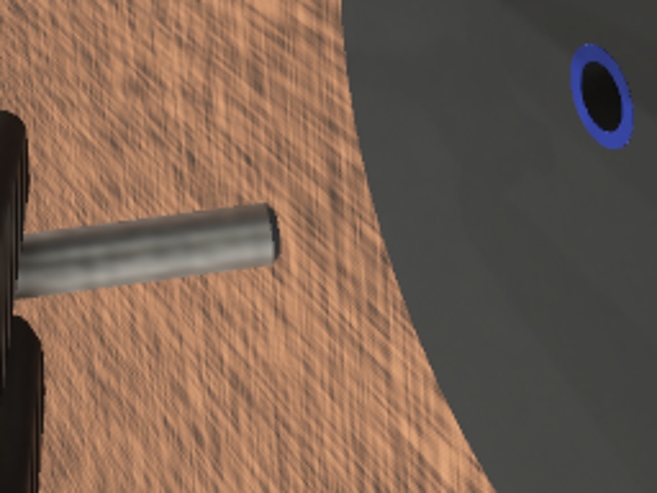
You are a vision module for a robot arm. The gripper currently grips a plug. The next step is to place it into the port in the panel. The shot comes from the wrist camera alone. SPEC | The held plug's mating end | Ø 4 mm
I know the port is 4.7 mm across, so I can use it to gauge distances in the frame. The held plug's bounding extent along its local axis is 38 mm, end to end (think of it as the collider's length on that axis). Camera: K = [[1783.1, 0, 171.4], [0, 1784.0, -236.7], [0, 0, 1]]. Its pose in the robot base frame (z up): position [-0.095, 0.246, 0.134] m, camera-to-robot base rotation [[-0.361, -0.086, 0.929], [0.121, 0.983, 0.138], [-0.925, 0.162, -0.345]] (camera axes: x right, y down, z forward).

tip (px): [276, 232]
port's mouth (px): [601, 96]
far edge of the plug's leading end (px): [274, 233]
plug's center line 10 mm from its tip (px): [124, 252]
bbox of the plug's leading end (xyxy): [272, 210, 281, 254]
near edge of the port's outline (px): [619, 90]
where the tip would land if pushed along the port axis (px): [560, 152]

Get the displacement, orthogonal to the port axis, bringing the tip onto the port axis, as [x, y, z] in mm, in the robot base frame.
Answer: [-5.7, -5.6, 0.0]

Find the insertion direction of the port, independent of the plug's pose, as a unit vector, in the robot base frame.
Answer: [0.00, 0.00, -1.00]

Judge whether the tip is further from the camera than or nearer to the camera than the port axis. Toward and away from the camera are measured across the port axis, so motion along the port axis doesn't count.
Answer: further

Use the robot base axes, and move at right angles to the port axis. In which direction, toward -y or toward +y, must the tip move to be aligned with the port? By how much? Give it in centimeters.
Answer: 0.56 cm -y

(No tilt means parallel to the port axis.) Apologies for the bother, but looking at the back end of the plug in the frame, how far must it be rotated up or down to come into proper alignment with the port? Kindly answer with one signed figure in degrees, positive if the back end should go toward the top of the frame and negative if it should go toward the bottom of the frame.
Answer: -7°

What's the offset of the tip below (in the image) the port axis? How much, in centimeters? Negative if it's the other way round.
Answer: 0.29

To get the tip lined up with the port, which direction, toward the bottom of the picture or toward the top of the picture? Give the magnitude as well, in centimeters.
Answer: 0.29 cm up

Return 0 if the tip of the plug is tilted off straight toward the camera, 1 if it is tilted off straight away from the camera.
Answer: 0

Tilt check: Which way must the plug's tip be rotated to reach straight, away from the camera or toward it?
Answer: The tip must be rotated 13° away from the camera.

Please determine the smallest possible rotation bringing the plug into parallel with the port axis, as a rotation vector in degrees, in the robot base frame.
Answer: [-2, -15, 0]
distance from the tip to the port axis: 0.80 cm
